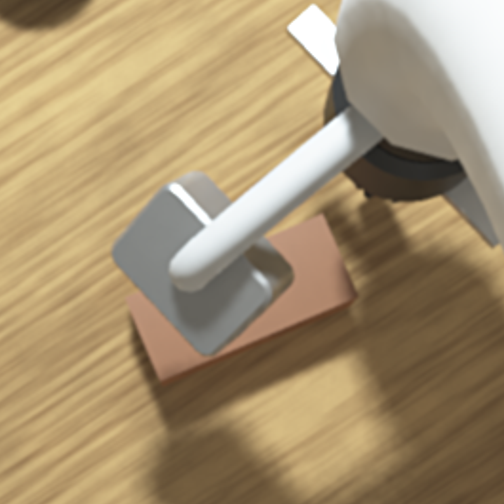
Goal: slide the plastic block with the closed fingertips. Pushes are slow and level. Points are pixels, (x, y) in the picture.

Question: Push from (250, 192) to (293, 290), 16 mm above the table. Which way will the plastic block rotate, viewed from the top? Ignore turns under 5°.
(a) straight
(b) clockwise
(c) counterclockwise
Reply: b
